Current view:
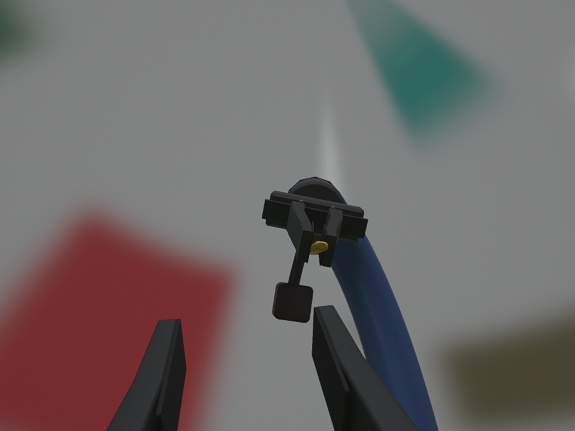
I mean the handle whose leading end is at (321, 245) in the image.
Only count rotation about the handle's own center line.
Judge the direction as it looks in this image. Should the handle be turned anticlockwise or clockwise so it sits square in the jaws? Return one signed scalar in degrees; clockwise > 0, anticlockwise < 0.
6
